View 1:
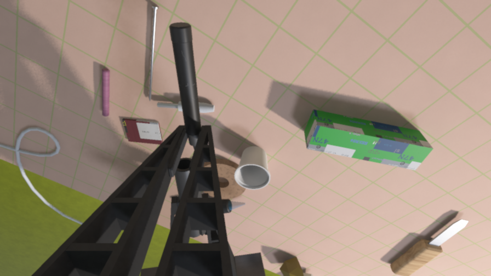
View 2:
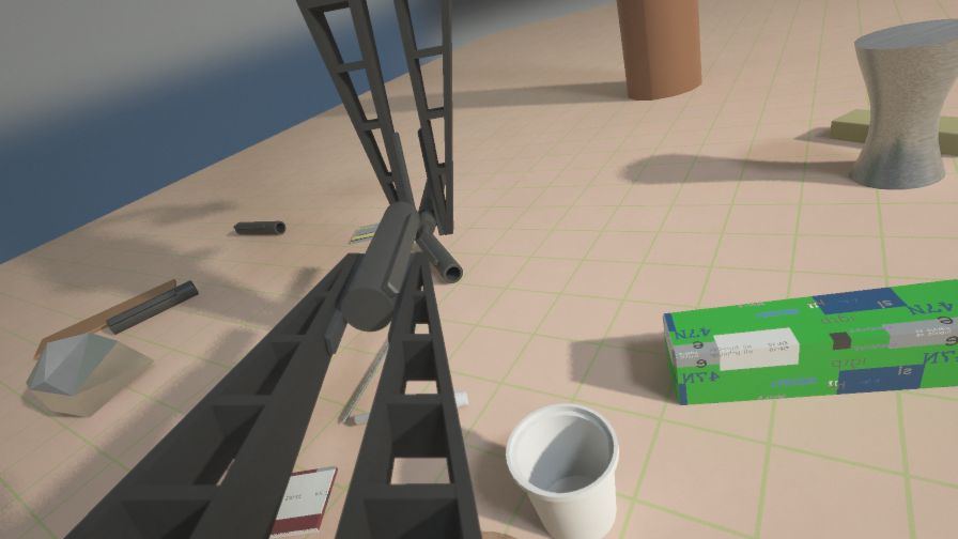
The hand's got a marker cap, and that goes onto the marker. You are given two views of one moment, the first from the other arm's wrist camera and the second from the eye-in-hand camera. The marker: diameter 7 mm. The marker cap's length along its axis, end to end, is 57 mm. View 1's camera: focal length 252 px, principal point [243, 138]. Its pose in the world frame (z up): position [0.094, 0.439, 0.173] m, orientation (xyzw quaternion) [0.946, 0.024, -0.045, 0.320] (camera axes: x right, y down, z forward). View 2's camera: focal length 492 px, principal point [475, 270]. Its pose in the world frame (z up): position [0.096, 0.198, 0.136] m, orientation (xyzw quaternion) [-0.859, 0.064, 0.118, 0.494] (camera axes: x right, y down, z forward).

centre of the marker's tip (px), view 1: [195, 149]
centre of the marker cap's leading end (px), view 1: [184, 164]
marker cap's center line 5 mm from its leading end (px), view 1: [185, 171]
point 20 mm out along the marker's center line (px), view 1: [199, 174]
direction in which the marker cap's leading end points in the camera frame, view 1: [0.01, -0.82, -0.57]
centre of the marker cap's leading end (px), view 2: [402, 218]
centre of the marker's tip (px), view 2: [424, 234]
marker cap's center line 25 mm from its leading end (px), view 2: [389, 250]
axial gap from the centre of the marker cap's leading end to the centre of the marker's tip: 3 mm
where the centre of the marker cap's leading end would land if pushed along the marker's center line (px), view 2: [403, 214]
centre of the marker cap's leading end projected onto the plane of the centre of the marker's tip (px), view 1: [183, 159]
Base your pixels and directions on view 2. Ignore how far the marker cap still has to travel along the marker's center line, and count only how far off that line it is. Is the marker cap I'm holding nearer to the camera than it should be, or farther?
It's nearer than it should be.
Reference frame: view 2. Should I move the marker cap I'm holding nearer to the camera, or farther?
I should move it farther.
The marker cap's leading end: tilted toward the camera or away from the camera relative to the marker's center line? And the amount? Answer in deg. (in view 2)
3° away
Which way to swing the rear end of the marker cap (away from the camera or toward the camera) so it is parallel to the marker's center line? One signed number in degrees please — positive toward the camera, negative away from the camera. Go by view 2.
-3
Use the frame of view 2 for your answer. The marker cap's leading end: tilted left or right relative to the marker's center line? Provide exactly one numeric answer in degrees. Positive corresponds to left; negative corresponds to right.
-1
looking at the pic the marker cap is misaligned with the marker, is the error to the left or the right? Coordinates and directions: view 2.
to the left
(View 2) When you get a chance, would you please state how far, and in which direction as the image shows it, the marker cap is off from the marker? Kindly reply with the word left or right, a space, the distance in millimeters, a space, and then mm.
left 9 mm
